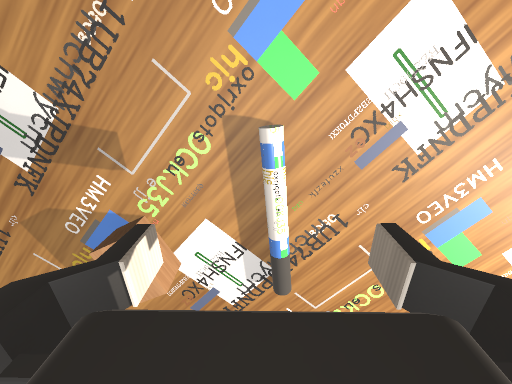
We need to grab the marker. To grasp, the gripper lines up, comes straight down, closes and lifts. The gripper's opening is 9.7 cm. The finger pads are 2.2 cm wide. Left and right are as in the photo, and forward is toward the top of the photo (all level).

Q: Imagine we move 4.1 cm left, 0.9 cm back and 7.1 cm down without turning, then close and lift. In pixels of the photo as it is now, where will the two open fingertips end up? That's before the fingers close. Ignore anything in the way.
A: (148, 196) and (273, 195)

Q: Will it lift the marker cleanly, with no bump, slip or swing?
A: No.

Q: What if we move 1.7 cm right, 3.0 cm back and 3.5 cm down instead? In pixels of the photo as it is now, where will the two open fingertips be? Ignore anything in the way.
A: (215, 249) and (365, 249)
